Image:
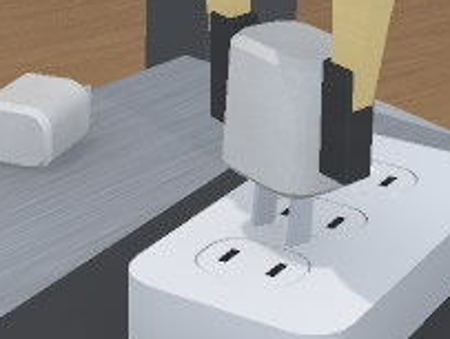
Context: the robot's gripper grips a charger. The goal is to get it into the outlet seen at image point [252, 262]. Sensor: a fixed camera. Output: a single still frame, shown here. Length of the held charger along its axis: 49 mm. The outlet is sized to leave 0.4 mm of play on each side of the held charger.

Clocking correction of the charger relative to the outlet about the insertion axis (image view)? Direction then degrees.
CCW 20 deg
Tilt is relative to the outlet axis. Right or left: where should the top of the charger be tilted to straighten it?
left
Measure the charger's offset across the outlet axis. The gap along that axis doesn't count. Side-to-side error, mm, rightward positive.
6.2 mm
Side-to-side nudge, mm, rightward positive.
-6.2 mm
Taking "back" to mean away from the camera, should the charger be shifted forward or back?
forward
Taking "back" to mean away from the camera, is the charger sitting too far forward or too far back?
too far back
